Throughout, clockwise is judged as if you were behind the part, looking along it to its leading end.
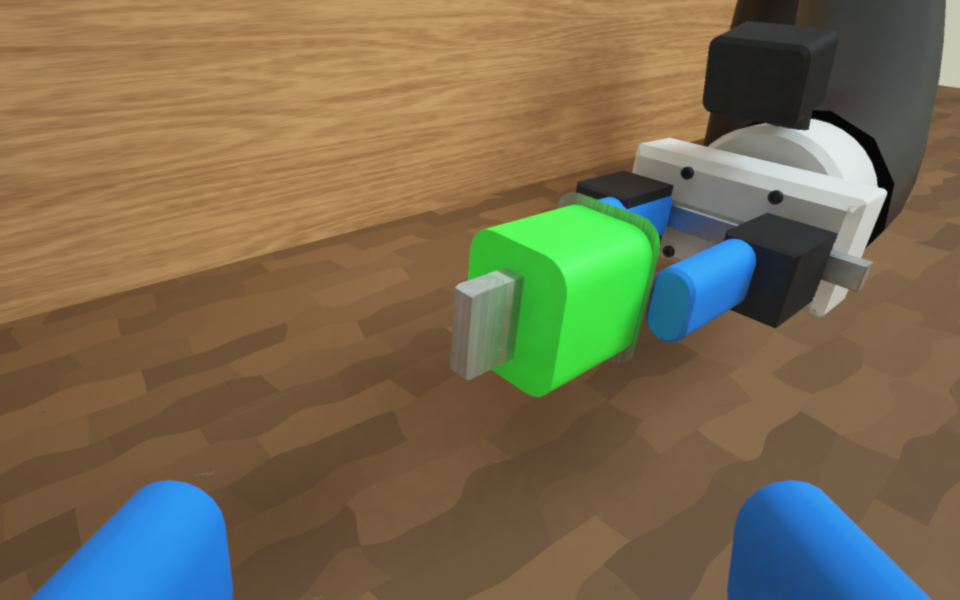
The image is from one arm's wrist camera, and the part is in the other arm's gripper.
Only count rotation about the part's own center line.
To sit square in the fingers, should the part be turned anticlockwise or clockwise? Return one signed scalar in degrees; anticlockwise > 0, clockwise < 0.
-1
